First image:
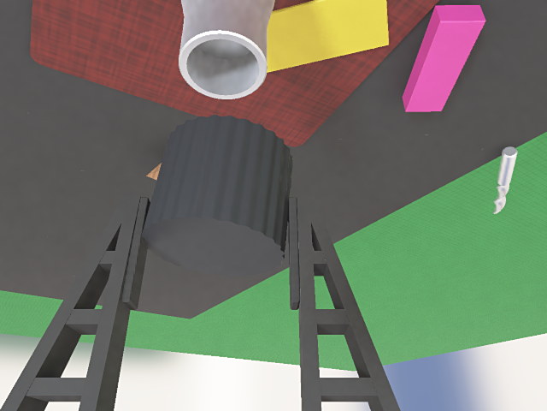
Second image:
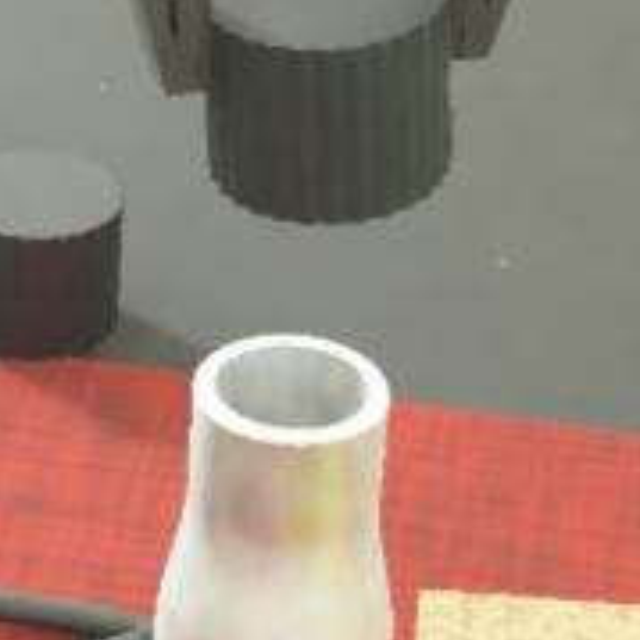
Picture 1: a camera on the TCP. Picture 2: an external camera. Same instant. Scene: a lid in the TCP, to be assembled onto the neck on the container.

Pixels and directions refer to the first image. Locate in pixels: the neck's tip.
(223, 69)
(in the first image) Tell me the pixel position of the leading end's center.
(230, 157)
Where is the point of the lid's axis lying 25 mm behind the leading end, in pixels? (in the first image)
(216, 233)
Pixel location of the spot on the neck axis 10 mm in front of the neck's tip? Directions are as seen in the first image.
(221, 90)
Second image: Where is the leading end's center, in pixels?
(330, 160)
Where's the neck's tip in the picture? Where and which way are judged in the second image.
(292, 386)
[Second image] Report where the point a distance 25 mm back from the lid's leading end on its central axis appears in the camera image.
(324, 17)
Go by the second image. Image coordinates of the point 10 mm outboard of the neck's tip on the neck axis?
(296, 332)
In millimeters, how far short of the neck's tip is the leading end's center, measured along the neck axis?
39 mm
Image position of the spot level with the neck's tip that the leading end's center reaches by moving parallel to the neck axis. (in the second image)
(312, 376)
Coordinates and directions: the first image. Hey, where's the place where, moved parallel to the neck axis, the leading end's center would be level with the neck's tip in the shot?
(234, 64)
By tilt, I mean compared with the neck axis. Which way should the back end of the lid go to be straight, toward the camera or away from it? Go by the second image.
Away from the camera, by 2°.
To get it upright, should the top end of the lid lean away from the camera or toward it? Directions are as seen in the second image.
away
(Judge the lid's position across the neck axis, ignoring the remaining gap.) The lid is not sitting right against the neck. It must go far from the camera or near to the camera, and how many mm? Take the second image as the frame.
Near to the camera, by 3 mm.
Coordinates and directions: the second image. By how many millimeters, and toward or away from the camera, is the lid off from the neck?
3 mm away from the camera.
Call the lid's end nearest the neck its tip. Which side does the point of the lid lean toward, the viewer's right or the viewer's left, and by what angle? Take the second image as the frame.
The viewer's right, 6°
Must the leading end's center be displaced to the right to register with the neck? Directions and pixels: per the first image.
no
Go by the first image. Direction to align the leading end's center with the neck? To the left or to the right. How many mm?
left, 4 mm
